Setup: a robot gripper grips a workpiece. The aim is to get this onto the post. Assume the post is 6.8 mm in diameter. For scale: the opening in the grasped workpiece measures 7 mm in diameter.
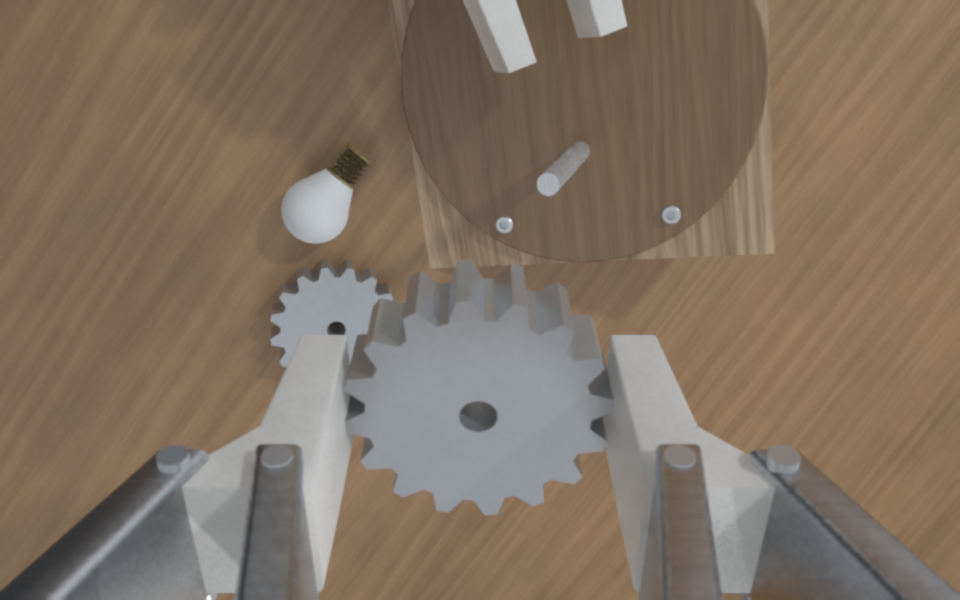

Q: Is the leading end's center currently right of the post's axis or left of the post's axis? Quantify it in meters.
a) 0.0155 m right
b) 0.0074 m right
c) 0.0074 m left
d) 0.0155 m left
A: b

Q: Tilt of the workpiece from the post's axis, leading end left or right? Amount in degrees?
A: Left, 16°

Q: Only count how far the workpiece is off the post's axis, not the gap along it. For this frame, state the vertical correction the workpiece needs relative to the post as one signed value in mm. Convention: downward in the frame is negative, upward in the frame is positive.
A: +14.6 mm

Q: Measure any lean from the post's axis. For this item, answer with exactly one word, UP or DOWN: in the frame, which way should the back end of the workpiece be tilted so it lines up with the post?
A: UP

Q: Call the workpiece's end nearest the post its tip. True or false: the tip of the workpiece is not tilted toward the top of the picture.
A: False
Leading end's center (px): [478, 369]
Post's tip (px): [548, 184]
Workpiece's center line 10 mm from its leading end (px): [478, 401]
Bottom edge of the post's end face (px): [547, 195]
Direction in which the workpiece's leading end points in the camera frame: [0.00, -0.51, 0.86]
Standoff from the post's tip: 0.0974 m
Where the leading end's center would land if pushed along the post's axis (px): [571, 234]
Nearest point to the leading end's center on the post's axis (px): [441, 295]
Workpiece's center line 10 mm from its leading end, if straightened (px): [462, 392]
